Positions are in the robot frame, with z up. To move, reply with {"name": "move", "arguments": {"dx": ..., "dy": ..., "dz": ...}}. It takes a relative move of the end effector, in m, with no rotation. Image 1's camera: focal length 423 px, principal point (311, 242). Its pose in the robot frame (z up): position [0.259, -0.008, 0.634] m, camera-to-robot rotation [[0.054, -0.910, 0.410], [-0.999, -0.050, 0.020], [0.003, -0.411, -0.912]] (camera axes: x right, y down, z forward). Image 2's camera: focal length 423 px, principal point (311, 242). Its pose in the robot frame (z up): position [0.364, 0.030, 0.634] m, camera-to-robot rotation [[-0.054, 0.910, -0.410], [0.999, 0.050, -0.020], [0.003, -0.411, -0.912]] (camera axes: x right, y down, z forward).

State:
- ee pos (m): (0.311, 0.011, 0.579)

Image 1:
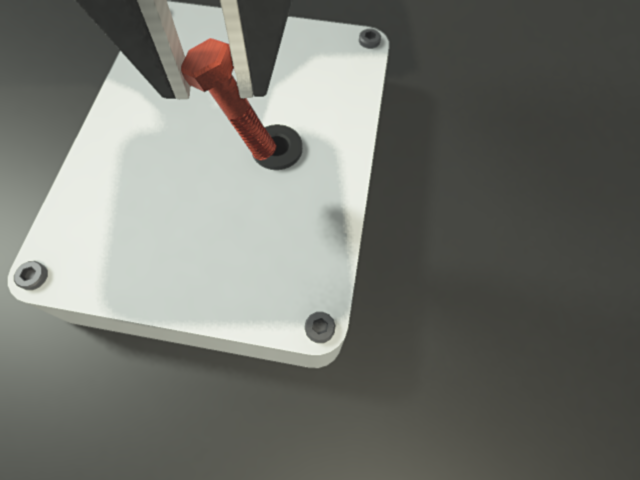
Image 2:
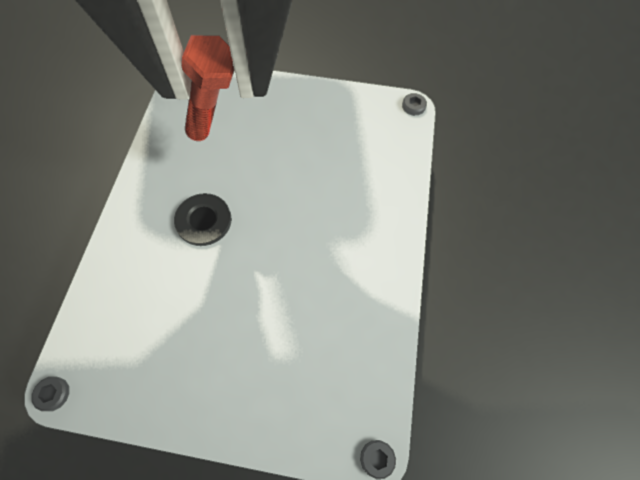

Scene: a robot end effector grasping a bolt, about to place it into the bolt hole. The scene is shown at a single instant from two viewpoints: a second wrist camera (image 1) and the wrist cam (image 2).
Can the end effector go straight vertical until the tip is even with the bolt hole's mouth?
{"name": "move", "arguments": {"dx": 0.000, "dy": 0.000, "dz": -0.014}}
